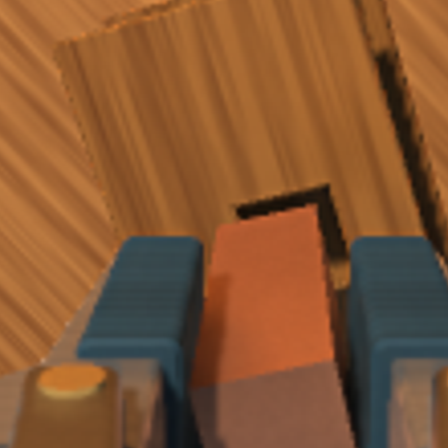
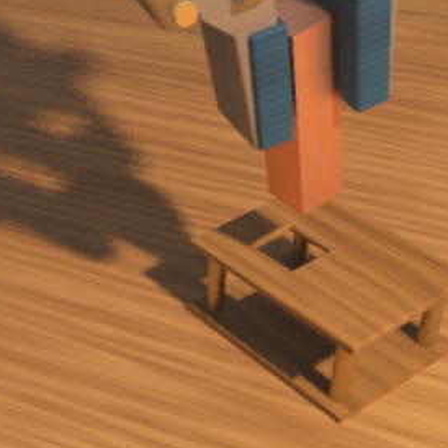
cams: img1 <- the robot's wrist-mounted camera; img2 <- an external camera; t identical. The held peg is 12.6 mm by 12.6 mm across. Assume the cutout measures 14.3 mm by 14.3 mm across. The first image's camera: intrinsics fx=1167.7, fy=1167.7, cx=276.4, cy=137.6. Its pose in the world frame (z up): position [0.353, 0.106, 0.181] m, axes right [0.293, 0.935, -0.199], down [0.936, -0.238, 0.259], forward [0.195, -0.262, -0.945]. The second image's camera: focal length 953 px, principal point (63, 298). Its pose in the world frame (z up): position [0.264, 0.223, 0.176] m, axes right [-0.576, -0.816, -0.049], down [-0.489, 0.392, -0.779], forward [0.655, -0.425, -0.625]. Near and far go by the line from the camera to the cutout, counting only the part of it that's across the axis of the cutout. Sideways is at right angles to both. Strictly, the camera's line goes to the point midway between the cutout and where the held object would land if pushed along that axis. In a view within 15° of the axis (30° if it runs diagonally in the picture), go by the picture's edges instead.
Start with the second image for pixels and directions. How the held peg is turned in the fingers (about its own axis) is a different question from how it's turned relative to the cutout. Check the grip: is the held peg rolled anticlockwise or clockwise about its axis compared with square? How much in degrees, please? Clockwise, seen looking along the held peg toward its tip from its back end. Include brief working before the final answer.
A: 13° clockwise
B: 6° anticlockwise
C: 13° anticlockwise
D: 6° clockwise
Across its tip, its midline runs from (285, 204) to (324, 179)
Square in the fingers, that would run from (282, 201) to (328, 182)
So it's rolled about 13° anticlockwise
=> C
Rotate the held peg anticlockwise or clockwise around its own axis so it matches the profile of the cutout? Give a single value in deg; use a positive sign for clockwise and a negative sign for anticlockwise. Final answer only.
-4
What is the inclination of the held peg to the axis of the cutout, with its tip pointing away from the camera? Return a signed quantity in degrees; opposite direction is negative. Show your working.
If it were straight, the held peg would be seen about 58° from end-on
It's seen about 49° from end-on
Its back end leans 58 - 49 = 9° nearer to the camera, so its tip points further from the camera
=> +9
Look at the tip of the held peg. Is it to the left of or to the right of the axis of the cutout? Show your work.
Tip at (305, 191), cutout at (291, 246)
Gap along the axis ≈ 20.7 mm
Pushed straight in, it lands at (296, 259)
Its miss has a component of 6.3 px to the right
Scale that way ≈ 3.9 px/mm
Offset = 6.3 / 3.9 = 1.6 mm
=> right
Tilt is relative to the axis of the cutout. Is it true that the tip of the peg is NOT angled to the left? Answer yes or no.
yes
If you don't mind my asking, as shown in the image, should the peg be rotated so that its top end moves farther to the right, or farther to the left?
Its top end should move 8° farther to the right.
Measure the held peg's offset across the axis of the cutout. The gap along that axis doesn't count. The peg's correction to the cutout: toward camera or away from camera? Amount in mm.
Away from camera, 5.6 mm.
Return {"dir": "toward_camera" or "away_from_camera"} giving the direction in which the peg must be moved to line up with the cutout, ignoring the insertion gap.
{"dir": "away_from_camera"}
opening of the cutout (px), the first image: (294, 245)
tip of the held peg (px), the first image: (277, 261)
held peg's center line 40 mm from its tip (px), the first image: (277, 395)
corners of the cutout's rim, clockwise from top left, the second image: (252, 244), (291, 224), (331, 248), (292, 269)
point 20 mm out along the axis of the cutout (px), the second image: (299, 182)
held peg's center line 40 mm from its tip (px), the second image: (297, 52)
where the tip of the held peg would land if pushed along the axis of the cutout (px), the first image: (306, 209)
